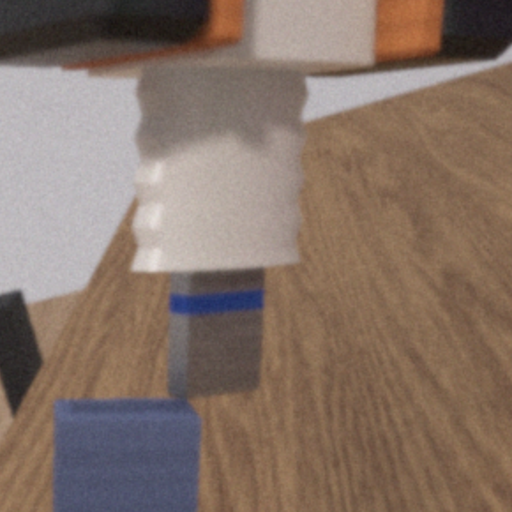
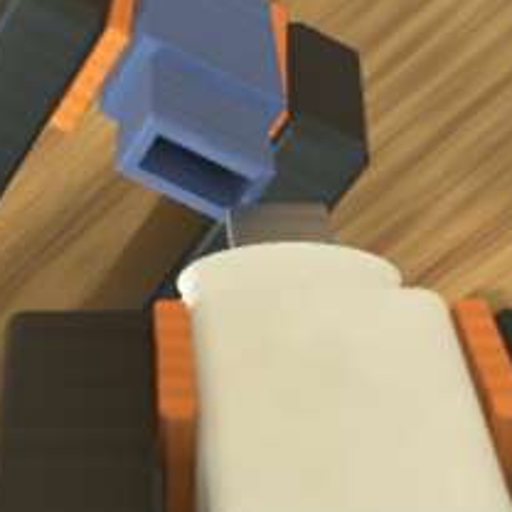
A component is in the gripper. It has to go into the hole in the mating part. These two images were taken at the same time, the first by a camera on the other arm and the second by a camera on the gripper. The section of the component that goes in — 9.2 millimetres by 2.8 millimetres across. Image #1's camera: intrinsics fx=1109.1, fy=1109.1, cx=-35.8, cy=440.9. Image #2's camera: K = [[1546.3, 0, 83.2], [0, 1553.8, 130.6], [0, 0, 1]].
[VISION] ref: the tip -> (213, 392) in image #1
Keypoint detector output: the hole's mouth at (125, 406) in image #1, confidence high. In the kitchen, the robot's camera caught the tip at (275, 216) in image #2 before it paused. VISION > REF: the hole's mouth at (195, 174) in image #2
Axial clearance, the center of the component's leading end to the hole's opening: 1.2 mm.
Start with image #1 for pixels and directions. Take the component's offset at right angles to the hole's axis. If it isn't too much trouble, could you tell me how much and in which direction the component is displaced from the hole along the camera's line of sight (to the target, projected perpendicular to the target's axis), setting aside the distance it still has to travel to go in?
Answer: 1.8 mm away from the camera

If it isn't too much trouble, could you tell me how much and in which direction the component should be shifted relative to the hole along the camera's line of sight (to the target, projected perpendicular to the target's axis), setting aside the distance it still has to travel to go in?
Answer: 1.8 mm toward the camera
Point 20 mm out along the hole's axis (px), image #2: (201, 293)

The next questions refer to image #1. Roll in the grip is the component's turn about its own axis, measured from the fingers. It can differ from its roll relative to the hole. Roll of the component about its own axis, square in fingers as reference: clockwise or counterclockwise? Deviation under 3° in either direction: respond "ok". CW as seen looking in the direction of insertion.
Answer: ok
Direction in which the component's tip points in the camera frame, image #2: [0.02, -0.42, 0.91]
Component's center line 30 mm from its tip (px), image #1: (225, 66)

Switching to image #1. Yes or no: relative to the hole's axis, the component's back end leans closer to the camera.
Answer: No

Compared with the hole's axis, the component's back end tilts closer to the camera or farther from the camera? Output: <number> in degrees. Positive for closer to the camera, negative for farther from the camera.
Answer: -3
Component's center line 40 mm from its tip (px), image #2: (330, 481)
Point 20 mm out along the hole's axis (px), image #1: (132, 195)
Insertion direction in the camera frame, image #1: [0.01, 0.96, 0.29]

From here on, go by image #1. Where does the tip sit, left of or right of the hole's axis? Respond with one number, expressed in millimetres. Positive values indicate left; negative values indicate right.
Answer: -8.3

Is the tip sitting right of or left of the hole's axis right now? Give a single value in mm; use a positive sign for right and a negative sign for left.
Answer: 8.3
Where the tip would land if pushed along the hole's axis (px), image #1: (213, 404)
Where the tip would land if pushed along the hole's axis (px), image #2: (275, 209)

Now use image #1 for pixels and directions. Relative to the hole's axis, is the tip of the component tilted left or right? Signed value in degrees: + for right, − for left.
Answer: 1
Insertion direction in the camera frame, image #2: [0.04, -0.47, 0.88]

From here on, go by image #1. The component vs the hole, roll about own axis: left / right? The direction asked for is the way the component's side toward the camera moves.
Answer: Right
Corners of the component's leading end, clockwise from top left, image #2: (230, 204), (322, 203), (321, 228), (229, 228)

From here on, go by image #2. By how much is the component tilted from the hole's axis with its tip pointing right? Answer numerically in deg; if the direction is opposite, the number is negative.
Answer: -2

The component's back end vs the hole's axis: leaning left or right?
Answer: Right
